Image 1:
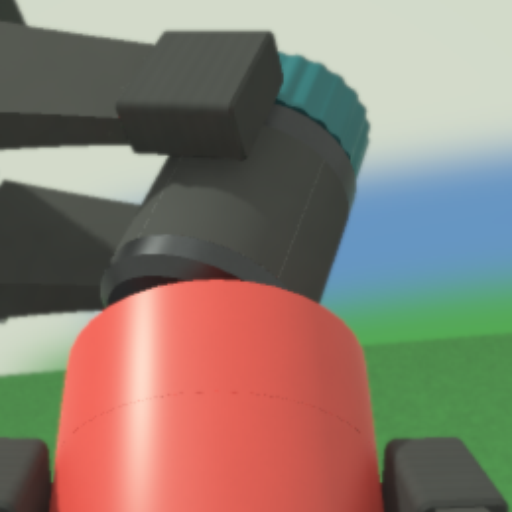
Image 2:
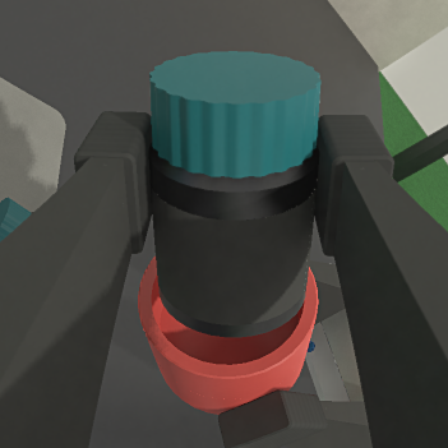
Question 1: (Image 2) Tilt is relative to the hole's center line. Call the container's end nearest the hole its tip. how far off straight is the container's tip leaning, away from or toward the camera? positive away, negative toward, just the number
-20°

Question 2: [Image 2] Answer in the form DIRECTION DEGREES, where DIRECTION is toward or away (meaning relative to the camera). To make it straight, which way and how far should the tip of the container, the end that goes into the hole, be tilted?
away 20

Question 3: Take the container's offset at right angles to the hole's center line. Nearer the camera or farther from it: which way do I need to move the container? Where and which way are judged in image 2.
Farther from it.

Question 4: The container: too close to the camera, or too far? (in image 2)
Too close

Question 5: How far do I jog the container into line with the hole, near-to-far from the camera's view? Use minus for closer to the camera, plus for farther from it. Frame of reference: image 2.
+3.1 mm

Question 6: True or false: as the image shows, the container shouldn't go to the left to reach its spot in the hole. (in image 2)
False

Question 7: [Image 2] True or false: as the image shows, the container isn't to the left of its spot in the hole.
True

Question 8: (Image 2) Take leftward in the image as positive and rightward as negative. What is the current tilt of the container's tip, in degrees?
2°

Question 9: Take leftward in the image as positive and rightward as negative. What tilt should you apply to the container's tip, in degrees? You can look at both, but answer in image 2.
-2°
